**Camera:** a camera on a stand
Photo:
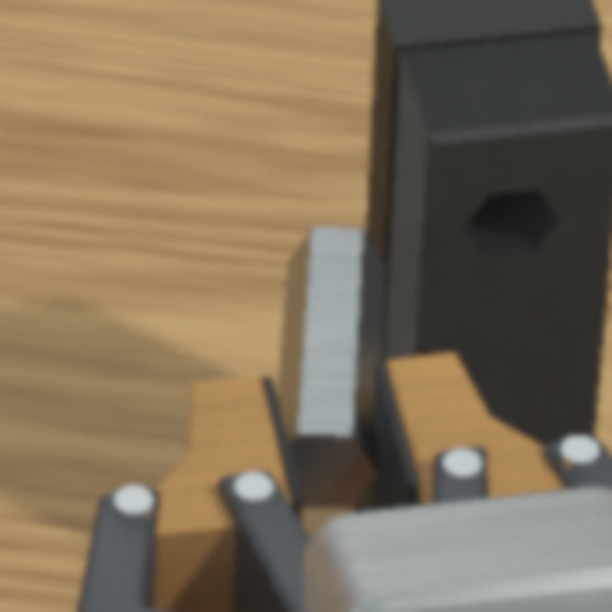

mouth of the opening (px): [511, 224]
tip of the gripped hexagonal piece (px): [336, 264]
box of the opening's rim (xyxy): [464, 189, 557, 259]
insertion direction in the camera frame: [-0.18, -0.62, 0.77]
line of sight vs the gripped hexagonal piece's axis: 33 deg
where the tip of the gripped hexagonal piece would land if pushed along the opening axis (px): [332, 248]
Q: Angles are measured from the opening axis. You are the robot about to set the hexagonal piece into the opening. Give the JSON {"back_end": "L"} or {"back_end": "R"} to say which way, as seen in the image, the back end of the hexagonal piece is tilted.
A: {"back_end": "L"}
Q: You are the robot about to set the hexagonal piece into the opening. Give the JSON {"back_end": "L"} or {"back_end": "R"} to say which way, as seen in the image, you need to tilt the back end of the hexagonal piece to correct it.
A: {"back_end": "R"}
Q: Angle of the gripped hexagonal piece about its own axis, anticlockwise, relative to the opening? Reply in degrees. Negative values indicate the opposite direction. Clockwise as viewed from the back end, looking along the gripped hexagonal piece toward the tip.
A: 0
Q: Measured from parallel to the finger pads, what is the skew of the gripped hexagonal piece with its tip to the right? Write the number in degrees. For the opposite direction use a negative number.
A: 13
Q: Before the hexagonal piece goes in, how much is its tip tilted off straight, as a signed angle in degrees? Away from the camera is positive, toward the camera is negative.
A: +12°
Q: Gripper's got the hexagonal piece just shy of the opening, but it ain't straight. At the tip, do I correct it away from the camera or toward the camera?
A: Toward
